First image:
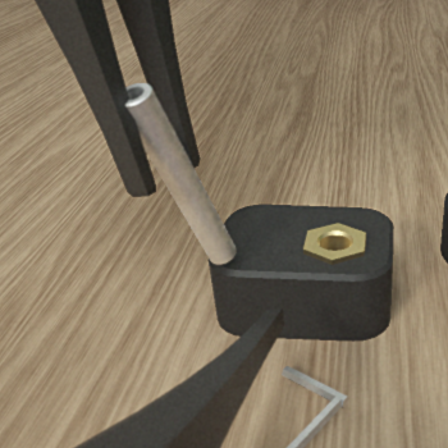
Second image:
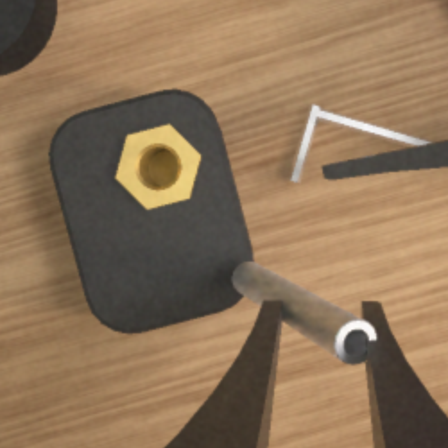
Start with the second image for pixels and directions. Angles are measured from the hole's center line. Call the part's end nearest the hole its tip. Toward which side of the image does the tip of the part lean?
Left

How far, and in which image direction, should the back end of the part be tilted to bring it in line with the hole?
19° to the left

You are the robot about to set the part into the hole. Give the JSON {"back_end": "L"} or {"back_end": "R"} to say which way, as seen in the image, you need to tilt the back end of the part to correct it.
{"back_end": "L"}

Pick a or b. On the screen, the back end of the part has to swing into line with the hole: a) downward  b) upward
b

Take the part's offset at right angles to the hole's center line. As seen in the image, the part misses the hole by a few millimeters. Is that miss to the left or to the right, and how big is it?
To the right, 20.5 mm

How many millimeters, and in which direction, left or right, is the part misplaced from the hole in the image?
20.5 mm, right

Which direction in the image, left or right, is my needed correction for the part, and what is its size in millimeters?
Left, 20.5 mm

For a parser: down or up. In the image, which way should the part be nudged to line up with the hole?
up
